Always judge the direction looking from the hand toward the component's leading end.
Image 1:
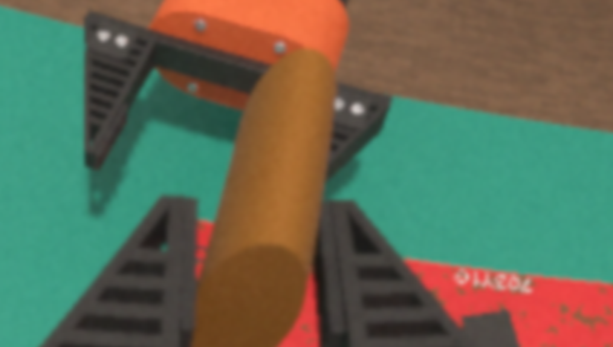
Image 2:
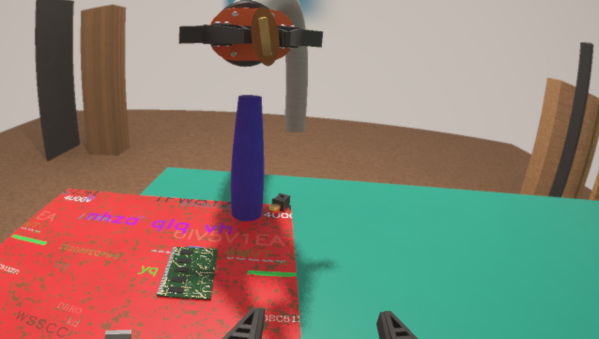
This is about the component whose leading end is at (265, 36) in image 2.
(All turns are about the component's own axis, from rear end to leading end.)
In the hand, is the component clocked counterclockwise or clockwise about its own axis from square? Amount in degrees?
10 degrees clockwise
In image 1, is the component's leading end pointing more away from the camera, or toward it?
Away
